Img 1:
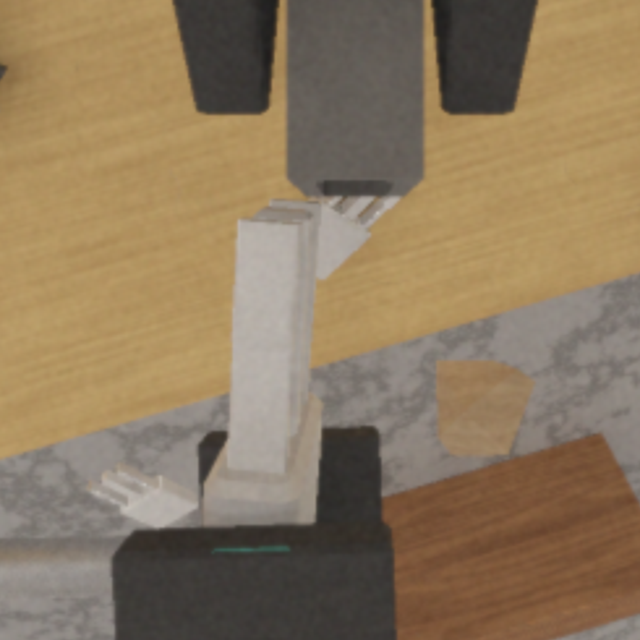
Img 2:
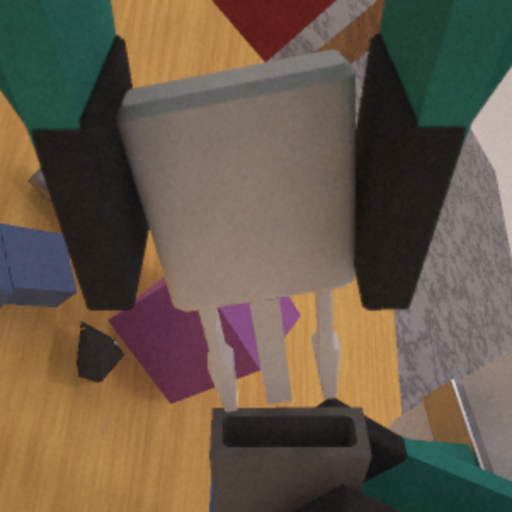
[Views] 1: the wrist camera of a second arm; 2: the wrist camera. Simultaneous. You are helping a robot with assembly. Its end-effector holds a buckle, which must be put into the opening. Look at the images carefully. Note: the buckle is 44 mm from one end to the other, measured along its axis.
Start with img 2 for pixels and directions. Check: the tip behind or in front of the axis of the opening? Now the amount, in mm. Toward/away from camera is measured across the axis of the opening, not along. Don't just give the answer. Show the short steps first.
Img 2: tip at x=279, y=394, opening at x=288, y=431
Img 1: tip at x=284, y=210, opening at x=355, y=190
Let g be the gap along the axis, d the offset away from img 2's camera, and s the offset to the right in img 2
s ≈ -2.0 mm
In img 2 it looks 5.6 mm out along the axis: 0.6 g + 0.8 d + 0.02 s = 5.6
In img 1 it looks 1.7 mm out along the axis: 1.0 g - 0.01 d - 0.06 s = 1.7
Solving: g = 1.6 mm, d = 5.8 mm
Answer: behind, 5.8 mm
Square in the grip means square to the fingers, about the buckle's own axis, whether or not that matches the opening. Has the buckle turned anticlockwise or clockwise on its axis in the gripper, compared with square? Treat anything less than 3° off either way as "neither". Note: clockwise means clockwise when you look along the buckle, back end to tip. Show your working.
Across its tip, its midline runs from x=225, y=401 to x=334, y=387
Square in the fingers, that would run from x=225, y=400 to x=334, y=388
So it's rolled about 2° anticlockwise
Answer: neither
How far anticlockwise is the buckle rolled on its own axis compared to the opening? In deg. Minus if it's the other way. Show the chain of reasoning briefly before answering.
Across its tip, its midline runs from x=225, y=401 to x=334, y=387
Matched to the opening, that would run from x=225, y=400 to x=334, y=388
So it's rolled about 2° anticlockwise
Answer: 2
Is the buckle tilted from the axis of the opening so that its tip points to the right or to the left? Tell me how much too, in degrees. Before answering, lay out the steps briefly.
Tip at x=279, y=394
30 mm back along its center line: x=251, y=212
If it were straight, that would be at x=291, y=219
The difference has a component of 41.5 px to the left
At about 8.73 px/mm, that's 41.5 / 8.73 = 4.8 mm
Its back end leans asin(4.8 / 30) = 9° that way, so its tip points to the right
Answer: right, 9°
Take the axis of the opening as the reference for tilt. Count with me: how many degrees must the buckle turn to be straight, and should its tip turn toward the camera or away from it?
3 degrees, away from the camera.
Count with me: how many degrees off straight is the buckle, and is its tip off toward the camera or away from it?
3 degrees, toward the camera.
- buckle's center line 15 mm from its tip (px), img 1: x=274, y=378
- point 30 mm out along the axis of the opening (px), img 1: x=355, y=543
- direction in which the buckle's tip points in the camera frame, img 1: [0.08, -0.97, -0.21]
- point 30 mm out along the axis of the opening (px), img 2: x=305, y=263
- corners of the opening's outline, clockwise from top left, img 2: x=222, y=416, x=353, y=415, x=358, y=446, x=221, y=447
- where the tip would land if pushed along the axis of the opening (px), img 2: x=278, y=401
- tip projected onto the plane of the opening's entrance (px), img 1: x=284, y=191
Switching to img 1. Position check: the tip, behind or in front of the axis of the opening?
behind
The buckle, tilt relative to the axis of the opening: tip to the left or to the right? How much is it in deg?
right, 4°
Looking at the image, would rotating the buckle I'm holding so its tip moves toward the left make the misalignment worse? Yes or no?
No
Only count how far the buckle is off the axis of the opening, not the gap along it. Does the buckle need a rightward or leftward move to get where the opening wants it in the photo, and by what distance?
Rightward, 5.9 mm
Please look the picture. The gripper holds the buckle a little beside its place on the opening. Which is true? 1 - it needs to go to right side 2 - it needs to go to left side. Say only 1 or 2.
1
